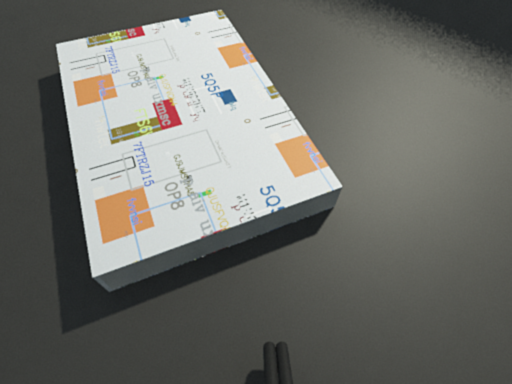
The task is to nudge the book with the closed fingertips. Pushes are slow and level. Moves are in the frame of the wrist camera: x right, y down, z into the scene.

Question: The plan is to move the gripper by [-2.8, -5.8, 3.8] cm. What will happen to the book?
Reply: It slides along with almost no turn.

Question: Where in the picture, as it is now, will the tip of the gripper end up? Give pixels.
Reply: [219, 210]
